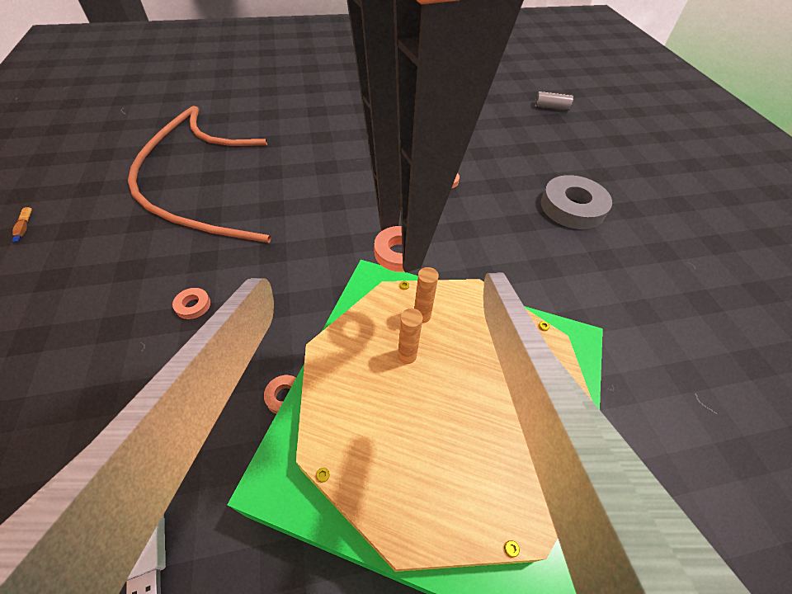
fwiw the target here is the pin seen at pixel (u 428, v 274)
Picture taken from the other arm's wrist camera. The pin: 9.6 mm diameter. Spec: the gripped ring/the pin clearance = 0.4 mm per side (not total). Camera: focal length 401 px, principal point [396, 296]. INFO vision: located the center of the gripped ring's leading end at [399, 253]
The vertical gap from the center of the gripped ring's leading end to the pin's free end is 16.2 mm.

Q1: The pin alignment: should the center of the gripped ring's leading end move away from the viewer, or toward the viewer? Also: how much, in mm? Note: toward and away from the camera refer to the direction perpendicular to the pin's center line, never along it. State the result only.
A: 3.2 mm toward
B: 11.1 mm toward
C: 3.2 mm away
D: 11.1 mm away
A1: C
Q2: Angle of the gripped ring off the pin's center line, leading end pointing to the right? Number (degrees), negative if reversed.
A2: 0
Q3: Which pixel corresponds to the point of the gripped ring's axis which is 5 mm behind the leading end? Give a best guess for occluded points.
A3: [400, 245]
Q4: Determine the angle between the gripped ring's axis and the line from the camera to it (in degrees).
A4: 43
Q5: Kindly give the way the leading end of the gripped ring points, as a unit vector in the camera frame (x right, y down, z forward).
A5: [-0.04, 0.60, 0.80]
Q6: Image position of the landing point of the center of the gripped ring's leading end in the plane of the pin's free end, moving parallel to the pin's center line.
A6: [398, 276]
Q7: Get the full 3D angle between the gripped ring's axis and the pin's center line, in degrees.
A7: 0
